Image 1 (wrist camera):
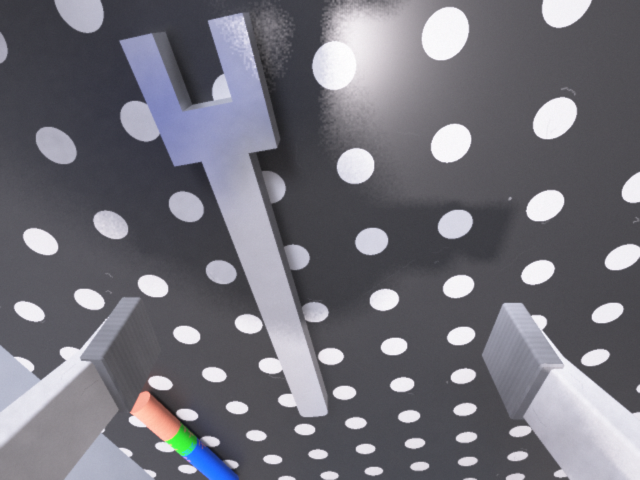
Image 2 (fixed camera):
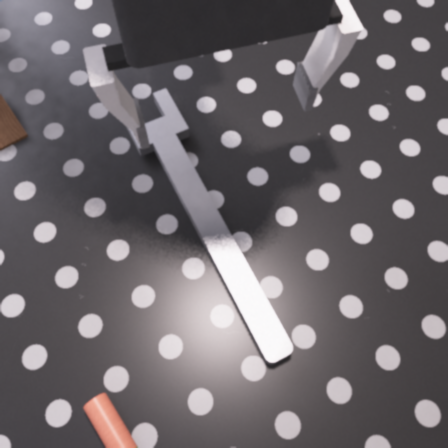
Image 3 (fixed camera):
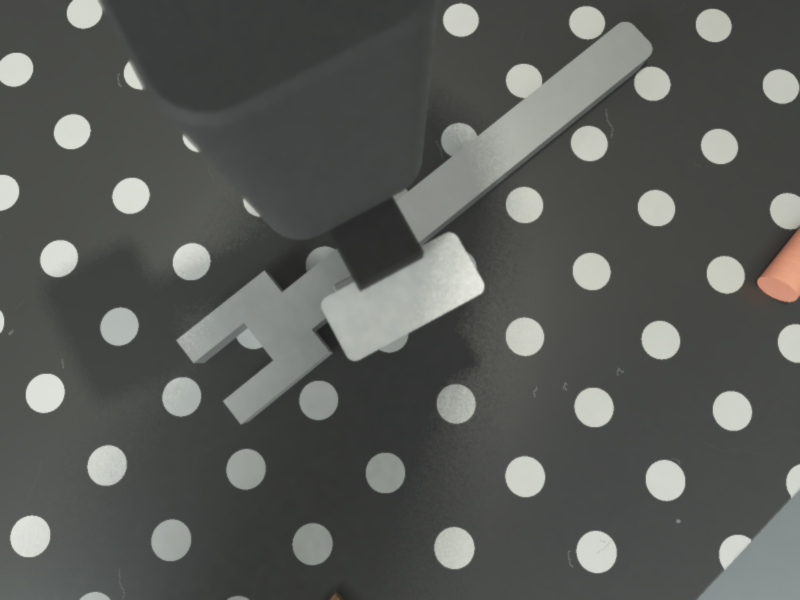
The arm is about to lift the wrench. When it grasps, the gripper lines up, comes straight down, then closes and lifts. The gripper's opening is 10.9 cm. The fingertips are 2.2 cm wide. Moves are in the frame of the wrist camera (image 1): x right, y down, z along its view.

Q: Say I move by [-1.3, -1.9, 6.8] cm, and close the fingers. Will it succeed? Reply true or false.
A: true
